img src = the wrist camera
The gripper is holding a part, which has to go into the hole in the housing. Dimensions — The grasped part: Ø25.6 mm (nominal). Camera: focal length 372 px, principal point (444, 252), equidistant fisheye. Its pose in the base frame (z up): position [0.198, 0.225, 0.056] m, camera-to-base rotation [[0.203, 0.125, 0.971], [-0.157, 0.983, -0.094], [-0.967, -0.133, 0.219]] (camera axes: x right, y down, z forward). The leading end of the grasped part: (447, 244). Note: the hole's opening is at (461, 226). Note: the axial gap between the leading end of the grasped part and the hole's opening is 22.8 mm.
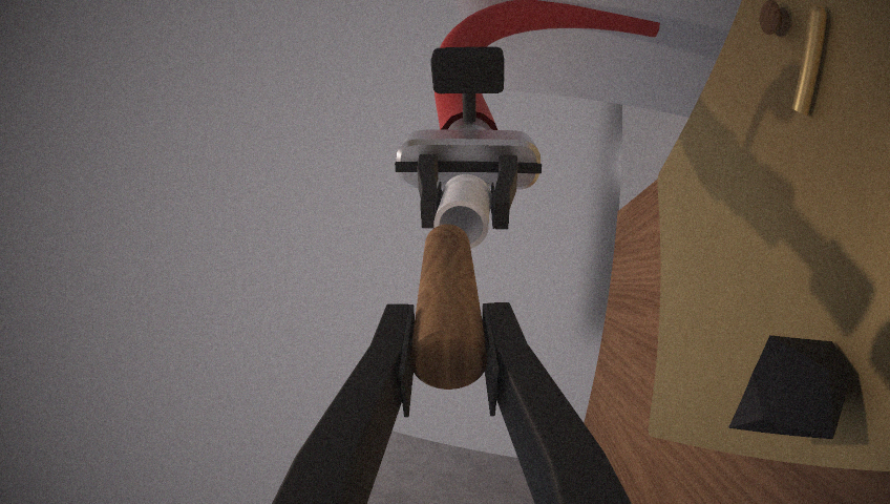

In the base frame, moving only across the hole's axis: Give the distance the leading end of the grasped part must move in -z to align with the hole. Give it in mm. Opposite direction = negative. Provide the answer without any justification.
+5.8
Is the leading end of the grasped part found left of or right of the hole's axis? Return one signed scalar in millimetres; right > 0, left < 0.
-5.6
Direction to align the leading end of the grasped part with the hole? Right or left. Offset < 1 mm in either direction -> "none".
right
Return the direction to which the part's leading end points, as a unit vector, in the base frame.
[0.85, -0.47, 0.25]
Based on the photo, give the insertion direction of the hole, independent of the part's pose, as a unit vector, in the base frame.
[0.79, -0.60, 0.13]
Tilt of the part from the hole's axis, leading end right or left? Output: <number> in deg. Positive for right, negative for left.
-5.7
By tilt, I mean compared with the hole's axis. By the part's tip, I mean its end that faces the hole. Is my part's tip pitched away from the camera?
Yes.
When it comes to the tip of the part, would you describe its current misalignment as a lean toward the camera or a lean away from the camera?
Away
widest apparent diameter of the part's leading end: 37 px
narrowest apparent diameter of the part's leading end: 35 px
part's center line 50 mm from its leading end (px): (447, 285)
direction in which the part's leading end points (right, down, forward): [0.00, -0.39, 0.92]
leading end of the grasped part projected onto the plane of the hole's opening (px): (451, 226)
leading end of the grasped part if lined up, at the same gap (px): (457, 244)
